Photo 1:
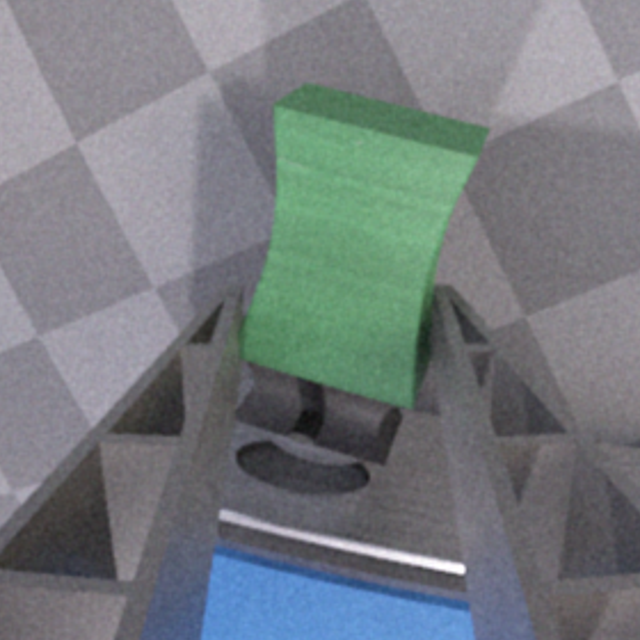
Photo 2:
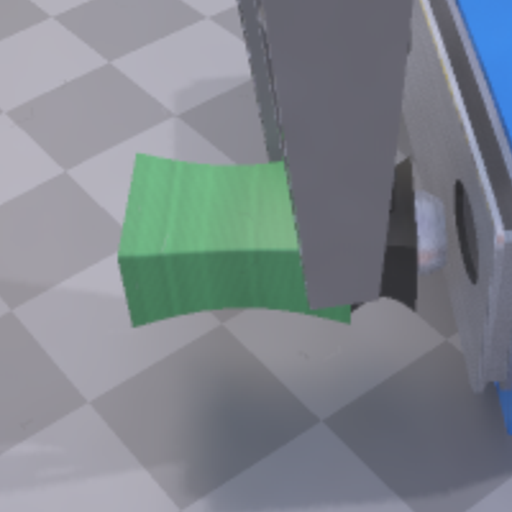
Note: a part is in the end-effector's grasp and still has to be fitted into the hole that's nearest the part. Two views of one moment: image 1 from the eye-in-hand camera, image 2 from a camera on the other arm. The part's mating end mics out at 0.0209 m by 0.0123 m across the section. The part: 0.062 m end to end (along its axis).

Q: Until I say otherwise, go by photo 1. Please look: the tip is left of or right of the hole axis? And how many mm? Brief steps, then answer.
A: Tip at (313, 445), hole at (302, 466)
Gap along the axis ≈ 4.2 mm
Pushed straight in, it lands at (311, 464)
Its miss has a component of 9.3 px right
Scale that way ≈ 5.59 px/mm
Offset = 9.3 / 5.59 = 1.7 mm
Final answer: right, 1.7 mm
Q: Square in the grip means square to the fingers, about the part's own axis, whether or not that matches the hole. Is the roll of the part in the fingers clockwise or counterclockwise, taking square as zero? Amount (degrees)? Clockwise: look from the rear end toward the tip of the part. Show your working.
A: Across its tip, its midline runs from (270, 432) to (357, 458)
Square in the fingers, that would run from (268, 437) to (358, 452)
So it's rolled about 14° clockwise
Final answer: clockwise, 14°
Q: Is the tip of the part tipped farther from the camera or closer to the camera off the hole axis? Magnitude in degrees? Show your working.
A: If it were straight, the part would be seen about 57° from end-on
It's seen about 56° from end-on
Its rear end leans 57 - 56 = 1° closer to the camera, so its tip points farther from the camera
Final answer: farther, 1°
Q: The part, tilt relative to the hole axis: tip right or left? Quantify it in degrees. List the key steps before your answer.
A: Tip at (313, 445)
50 mm back along its center line: (371, 186)
If it were straight, that would be at (338, 180)
The difference has a component of 33.3 px right
At about 6.3 px/mm, that's 33.3 / 6.3 = 5.3 mm
Its rear end leans asin(5.3 / 50) = 6° that way, so its tip points left
Final answer: left, 6°
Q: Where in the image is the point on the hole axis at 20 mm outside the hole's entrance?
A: (310, 370)
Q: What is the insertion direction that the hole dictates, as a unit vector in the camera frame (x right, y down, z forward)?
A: [-0.09, 0.97, 0.22]
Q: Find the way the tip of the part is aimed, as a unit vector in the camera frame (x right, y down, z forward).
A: [-0.19, 0.95, 0.23]
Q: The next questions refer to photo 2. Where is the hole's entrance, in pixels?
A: (466, 231)
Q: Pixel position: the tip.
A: (443, 232)
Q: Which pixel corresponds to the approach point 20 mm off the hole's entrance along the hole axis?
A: (365, 238)
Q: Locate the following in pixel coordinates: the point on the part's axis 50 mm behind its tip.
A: (191, 236)
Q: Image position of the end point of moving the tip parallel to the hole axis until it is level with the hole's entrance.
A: (464, 230)
